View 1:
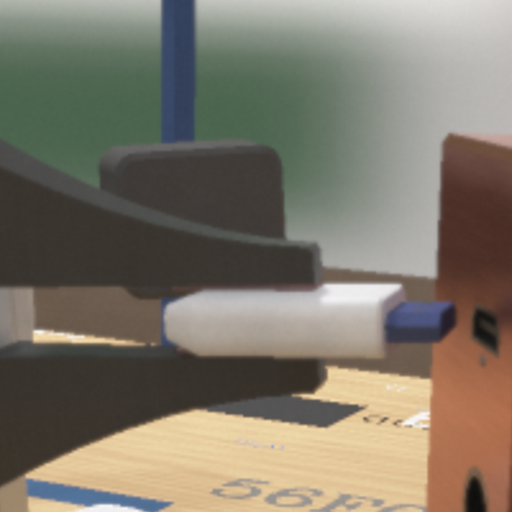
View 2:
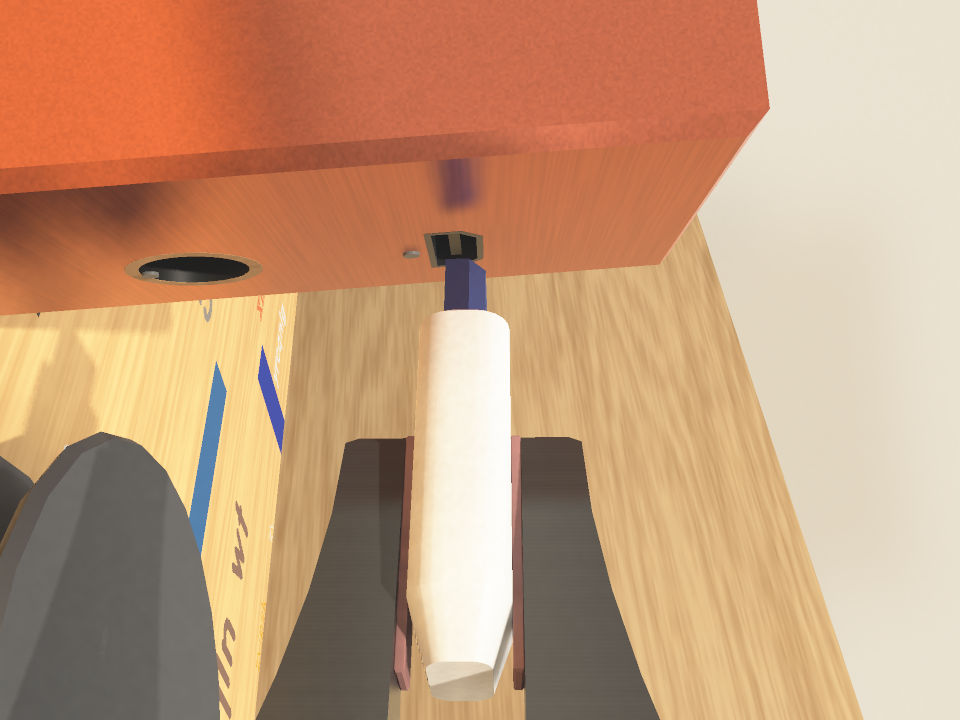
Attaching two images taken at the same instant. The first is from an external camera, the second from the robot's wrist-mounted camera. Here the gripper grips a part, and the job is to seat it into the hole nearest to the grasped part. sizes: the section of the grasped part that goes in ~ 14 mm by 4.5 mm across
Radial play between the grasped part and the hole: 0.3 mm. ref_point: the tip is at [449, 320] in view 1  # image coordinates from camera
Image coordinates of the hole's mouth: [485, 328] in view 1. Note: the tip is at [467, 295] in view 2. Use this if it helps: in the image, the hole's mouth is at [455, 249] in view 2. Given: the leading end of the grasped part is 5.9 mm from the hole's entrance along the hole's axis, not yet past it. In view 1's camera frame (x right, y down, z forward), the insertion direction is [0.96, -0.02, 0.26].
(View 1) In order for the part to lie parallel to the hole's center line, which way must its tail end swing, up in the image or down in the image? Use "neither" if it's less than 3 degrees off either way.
neither

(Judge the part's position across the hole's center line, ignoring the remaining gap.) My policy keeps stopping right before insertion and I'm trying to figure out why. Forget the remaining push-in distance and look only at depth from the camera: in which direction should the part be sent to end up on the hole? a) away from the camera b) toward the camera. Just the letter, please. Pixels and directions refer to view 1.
b

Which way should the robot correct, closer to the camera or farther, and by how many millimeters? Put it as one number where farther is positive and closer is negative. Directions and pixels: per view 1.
-1 mm

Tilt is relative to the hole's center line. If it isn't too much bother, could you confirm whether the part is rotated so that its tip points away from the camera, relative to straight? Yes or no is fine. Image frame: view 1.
No
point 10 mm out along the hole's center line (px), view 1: [425, 328]
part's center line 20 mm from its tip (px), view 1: [329, 319]
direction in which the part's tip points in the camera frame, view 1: [0.98, 0.02, -0.20]
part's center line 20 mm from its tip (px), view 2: [465, 441]
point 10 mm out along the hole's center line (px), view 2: [461, 331]
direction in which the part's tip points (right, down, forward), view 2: [0.01, -0.83, 0.56]
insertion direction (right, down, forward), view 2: [-0.08, -0.99, 0.14]
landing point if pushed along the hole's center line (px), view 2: [464, 247]
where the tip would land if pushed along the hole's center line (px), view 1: [484, 320]
